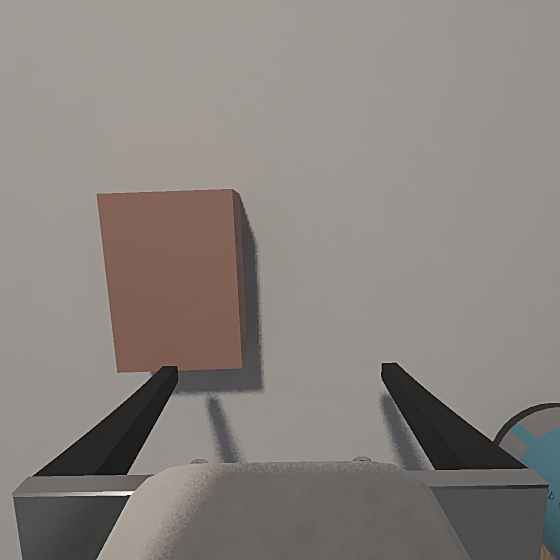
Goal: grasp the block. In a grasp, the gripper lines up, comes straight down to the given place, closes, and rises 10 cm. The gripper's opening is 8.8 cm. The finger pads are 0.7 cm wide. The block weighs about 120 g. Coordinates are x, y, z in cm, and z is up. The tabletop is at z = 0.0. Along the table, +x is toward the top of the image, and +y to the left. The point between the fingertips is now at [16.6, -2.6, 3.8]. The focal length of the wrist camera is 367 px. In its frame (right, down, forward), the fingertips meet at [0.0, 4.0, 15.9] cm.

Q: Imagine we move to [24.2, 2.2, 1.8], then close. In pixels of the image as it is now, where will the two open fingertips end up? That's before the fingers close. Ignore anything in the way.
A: [77, 196] and [271, 194]

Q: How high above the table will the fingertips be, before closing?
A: 1.8 cm

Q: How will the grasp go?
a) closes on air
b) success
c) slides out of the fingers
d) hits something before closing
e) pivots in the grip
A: b

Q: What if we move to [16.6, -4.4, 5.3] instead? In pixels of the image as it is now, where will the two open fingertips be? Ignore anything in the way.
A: [214, 388] and [438, 385]

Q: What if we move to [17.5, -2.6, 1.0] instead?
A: [192, 332] and [366, 330]

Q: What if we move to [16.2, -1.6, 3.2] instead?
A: [159, 376] and [354, 373]

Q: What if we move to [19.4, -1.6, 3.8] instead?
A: [151, 310] and [361, 307]
